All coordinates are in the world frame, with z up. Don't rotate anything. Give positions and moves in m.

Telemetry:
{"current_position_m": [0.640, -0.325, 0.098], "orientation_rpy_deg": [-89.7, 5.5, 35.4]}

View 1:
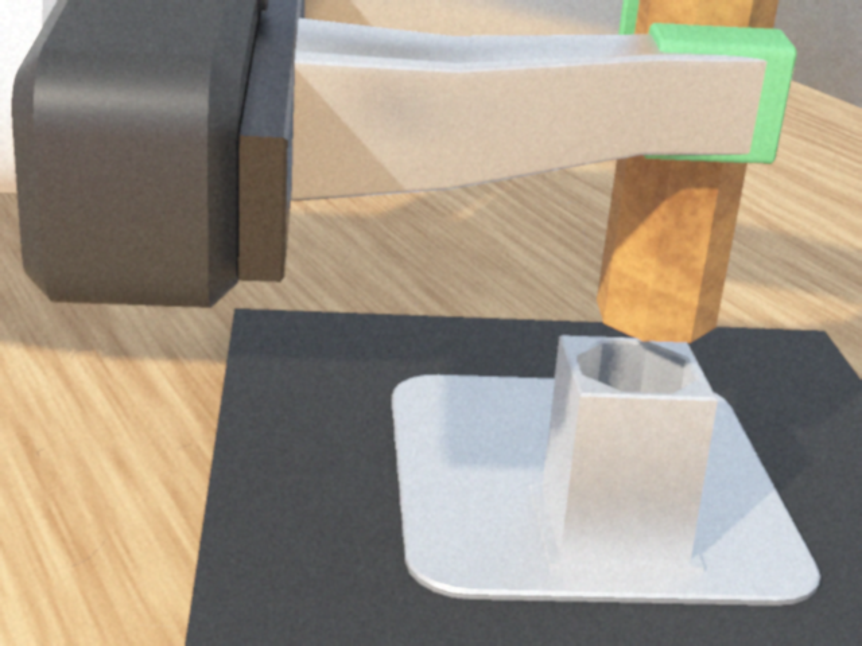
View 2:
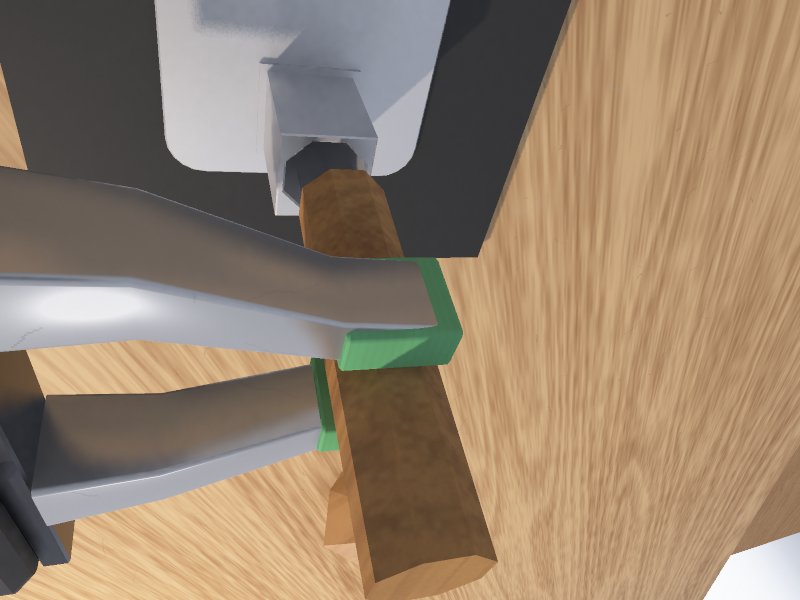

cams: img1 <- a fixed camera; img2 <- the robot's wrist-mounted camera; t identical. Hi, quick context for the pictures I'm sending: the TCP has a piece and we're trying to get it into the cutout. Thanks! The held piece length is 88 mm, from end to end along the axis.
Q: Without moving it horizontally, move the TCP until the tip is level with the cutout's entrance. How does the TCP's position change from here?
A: [0.000, 0.000, -0.010]
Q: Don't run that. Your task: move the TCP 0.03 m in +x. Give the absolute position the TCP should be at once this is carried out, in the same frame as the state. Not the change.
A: [0.670, -0.325, 0.098]
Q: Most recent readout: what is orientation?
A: [-89.7, 5.5, 35.4]
